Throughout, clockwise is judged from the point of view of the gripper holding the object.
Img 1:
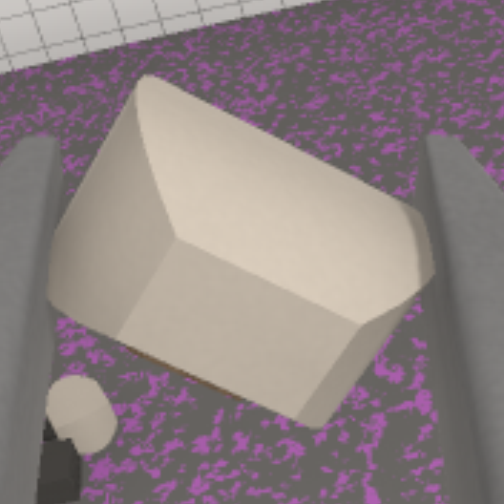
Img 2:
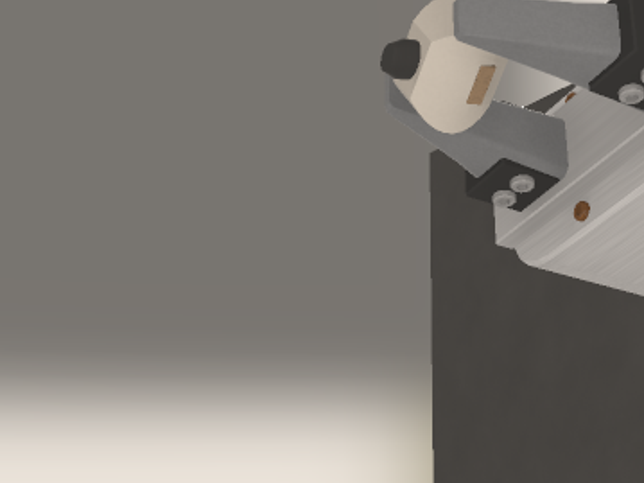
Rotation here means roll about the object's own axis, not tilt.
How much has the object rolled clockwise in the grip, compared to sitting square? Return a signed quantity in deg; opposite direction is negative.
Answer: 29

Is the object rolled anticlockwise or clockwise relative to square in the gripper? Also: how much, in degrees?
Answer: clockwise, 29°
